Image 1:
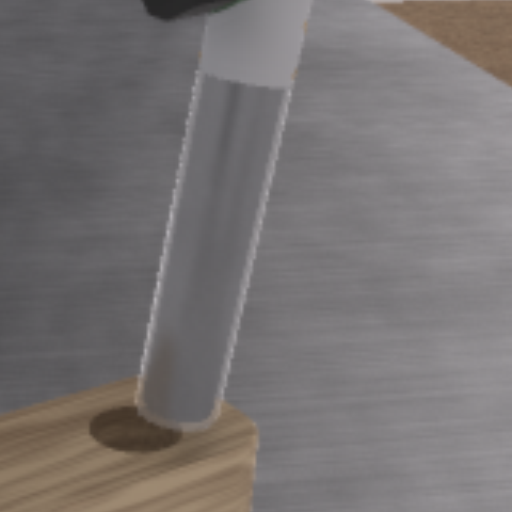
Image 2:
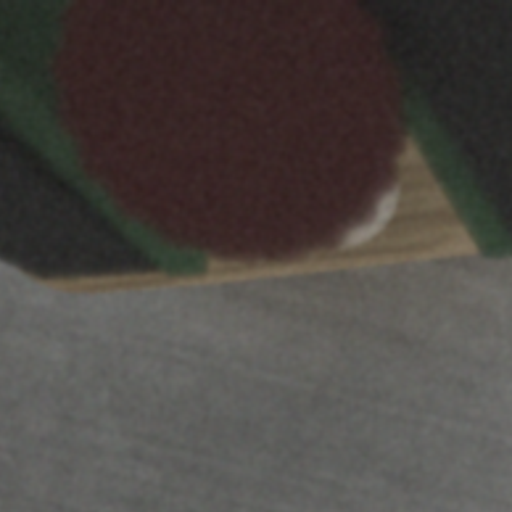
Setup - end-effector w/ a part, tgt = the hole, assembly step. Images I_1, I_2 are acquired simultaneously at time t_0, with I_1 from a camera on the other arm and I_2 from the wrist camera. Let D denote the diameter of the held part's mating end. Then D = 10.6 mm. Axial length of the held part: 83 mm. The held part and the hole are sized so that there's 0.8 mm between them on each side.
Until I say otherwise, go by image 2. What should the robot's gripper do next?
Tilt the part's tail end 9° left, pivoting on its tip. Move the part 3.1 mm left and 4.2 mm up in the image. Then push it straight in.
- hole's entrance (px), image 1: (136,428)
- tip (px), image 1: (175,414)
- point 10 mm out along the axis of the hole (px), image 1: (139,358)
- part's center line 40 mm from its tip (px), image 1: (243,85)
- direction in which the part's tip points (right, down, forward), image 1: [-0.16, 0.86, 0.48]
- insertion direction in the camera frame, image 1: [-0.02, 0.82, 0.57]
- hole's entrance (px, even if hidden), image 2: (295,130)
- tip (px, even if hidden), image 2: (330,182)
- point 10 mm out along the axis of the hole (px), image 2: (264,123)
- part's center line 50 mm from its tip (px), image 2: (288,145)
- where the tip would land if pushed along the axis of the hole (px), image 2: (339,183)
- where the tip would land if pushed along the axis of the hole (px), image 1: (173,438)
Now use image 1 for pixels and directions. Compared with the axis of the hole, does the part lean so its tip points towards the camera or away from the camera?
towards
